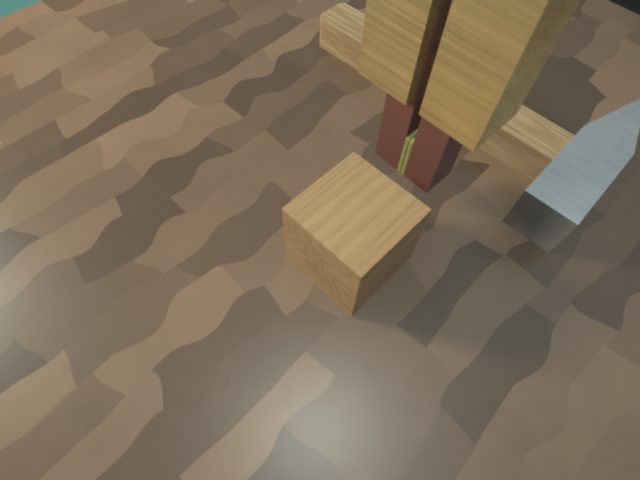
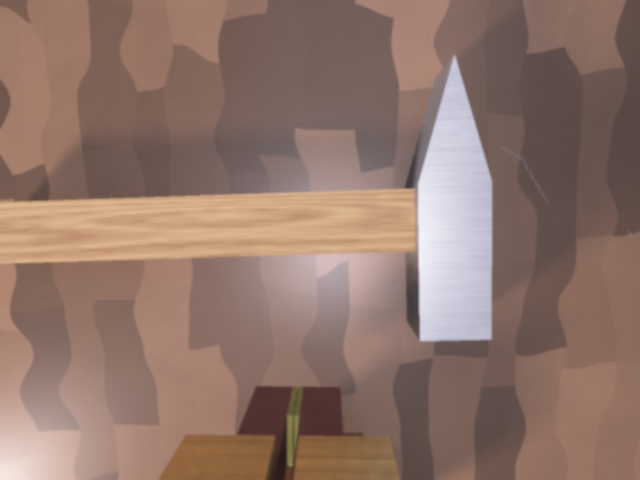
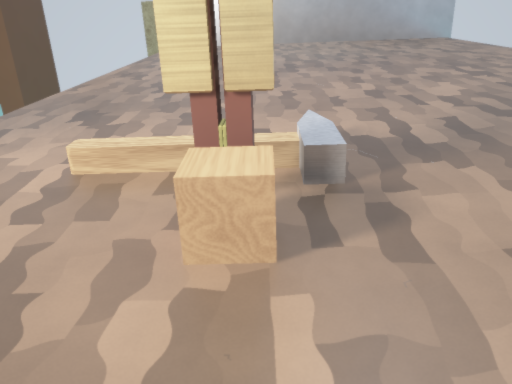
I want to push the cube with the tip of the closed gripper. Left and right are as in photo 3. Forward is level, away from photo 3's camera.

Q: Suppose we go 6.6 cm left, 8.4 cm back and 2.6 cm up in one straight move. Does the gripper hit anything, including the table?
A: Yes.
